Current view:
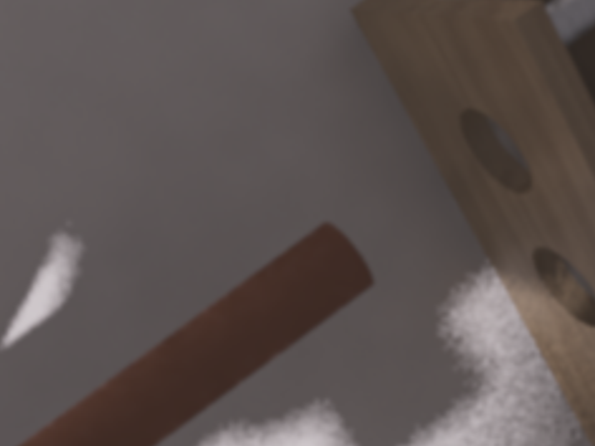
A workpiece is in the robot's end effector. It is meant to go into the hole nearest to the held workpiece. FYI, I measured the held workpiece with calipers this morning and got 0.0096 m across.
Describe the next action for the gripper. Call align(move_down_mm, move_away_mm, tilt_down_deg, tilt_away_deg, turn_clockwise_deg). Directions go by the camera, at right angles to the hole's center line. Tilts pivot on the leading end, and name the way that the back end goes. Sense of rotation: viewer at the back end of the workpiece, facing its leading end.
align(0.5, -0.8, 0, 0, 0)
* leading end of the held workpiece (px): (348, 254)
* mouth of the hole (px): (495, 151)
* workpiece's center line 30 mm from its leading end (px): (145, 402)
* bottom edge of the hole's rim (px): (527, 193)
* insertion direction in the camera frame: [0.81, -0.58, 0.07]
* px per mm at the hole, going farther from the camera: 3.2
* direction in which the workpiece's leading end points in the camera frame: [0.81, -0.58, 0.07]
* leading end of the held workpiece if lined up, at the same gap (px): (352, 256)
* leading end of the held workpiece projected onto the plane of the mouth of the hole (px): (490, 149)
